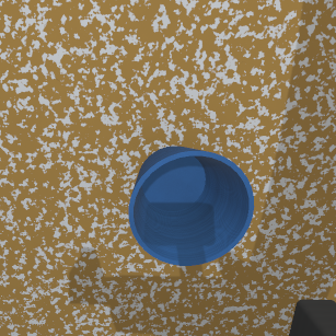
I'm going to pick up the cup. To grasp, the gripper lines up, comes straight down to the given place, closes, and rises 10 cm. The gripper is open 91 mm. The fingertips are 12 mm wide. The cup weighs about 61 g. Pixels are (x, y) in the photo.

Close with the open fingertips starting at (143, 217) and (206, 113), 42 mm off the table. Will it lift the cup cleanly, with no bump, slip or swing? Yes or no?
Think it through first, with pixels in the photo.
Way in: a finger hits the cup at (139, 243).
Answer: No
